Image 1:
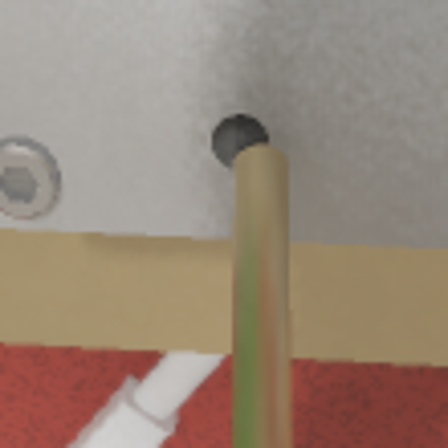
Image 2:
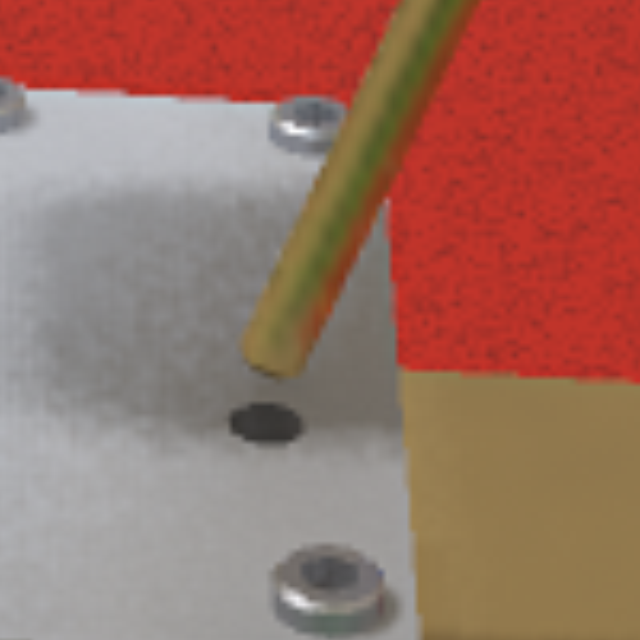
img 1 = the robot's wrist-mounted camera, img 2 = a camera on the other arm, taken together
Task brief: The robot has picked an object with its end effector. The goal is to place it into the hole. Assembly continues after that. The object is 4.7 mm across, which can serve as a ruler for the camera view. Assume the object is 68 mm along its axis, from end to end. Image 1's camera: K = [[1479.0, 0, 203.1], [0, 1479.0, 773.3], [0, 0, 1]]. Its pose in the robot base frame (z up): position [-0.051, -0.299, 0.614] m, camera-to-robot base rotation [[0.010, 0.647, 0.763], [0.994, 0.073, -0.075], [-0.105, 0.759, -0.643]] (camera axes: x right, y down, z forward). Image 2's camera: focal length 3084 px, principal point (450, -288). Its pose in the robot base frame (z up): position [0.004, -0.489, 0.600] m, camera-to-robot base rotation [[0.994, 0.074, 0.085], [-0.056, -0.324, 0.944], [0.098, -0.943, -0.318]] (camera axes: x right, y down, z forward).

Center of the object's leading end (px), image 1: (261, 158)
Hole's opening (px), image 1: (240, 143)
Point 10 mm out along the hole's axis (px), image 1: (229, 201)
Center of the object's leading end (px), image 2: (266, 365)
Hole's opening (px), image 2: (267, 424)
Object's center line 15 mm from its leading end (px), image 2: (358, 172)
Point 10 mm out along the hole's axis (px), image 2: (279, 291)
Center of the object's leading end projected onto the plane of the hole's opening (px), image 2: (262, 407)
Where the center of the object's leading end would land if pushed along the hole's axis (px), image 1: (264, 141)

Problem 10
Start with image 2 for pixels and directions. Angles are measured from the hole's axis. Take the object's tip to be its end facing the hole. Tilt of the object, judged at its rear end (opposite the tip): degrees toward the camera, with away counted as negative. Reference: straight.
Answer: -5.9°

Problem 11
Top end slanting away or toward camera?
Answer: away

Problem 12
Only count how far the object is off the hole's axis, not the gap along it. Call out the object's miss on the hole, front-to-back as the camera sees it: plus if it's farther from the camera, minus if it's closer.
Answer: +2 mm

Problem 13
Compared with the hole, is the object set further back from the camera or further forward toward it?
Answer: Further back

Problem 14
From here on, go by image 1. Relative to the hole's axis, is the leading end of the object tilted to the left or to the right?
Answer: Left

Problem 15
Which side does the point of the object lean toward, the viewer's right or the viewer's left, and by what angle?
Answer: The viewer's left, 7.5°
